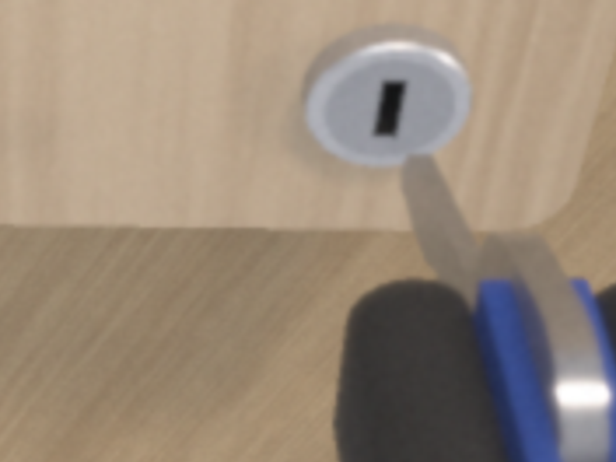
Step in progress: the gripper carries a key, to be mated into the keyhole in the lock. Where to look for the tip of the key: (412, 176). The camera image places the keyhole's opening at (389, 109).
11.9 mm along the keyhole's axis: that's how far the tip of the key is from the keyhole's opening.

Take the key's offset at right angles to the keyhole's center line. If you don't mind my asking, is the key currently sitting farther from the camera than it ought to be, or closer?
closer

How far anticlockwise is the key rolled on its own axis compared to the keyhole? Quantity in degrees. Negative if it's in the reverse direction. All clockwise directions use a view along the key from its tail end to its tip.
2

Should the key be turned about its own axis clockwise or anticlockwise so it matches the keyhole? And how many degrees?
Clockwise, 2°

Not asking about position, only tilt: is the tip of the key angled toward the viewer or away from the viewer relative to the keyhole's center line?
Away

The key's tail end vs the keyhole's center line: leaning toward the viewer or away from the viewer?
Toward

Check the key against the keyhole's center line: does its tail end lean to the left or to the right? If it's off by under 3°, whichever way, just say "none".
Right
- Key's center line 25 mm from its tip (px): (469, 297)
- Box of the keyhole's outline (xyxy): [372, 80, 407, 137]
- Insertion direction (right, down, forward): [0.02, -0.62, 0.78]
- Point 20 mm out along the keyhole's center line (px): (423, 250)
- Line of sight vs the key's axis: 27°
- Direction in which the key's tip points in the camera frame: [0.03, -0.32, 0.95]
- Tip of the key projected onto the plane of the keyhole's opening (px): (392, 94)
